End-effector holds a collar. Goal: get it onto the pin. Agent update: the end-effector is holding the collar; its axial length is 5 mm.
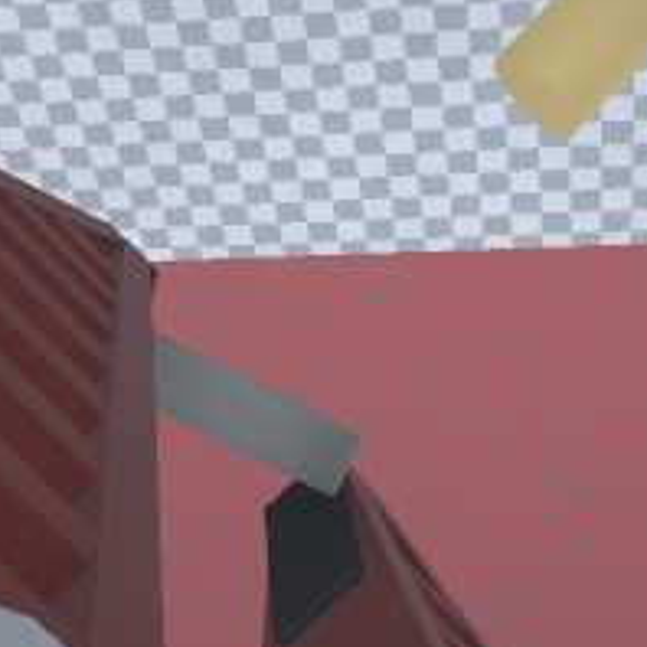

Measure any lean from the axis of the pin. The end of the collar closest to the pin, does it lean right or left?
It leans left.
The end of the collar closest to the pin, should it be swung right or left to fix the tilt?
It should be swung right.
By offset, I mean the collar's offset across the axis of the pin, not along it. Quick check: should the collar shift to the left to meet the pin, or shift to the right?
It should shift to the right.
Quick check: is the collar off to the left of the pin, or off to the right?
It's off to the left.
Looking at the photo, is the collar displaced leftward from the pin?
Yes
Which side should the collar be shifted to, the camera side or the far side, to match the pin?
The camera side, 4 mm.
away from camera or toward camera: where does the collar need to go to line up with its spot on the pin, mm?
toward camera, 4 mm
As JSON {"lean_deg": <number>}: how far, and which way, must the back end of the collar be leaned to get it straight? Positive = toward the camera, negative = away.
{"lean_deg": 4}
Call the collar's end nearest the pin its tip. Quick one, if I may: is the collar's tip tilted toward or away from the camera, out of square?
Toward
